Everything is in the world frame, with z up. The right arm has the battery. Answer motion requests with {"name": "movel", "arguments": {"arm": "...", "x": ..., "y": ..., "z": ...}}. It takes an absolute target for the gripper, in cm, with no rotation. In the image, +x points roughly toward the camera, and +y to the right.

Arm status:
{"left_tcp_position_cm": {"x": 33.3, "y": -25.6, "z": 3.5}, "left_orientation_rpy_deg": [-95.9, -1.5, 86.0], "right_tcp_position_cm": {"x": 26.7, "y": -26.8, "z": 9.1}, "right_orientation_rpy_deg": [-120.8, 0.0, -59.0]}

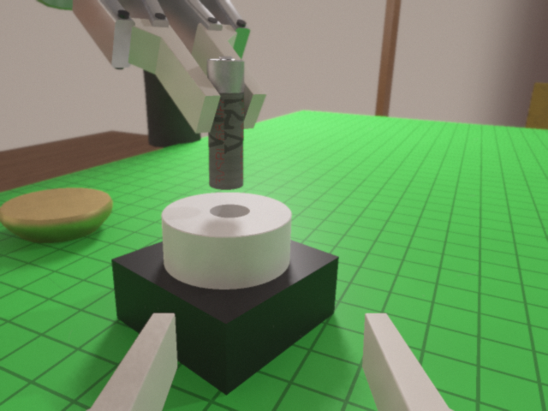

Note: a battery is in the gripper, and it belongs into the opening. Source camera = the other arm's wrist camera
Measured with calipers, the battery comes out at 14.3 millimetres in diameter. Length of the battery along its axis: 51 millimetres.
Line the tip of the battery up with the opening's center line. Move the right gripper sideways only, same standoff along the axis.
{"name": "movel", "arguments": {"arm": "right", "x": 26.9, "y": -26.6, "z": 9.1}}
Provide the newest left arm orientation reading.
[-95.9, -1.5, 86.0]
